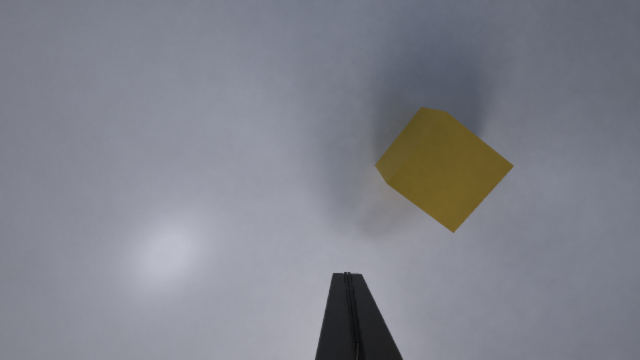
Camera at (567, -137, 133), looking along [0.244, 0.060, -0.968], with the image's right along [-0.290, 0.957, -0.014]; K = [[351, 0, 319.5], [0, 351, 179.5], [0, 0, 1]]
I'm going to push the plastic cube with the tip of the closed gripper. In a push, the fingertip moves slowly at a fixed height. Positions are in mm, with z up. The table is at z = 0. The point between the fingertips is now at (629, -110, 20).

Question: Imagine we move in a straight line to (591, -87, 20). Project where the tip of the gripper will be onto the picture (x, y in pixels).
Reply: (447, 201)

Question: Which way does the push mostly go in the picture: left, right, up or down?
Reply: right

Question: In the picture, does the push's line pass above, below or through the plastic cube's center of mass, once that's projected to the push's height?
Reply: Below it

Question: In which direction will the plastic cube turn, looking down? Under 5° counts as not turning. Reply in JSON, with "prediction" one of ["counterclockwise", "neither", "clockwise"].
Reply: {"prediction": "counterclockwise"}
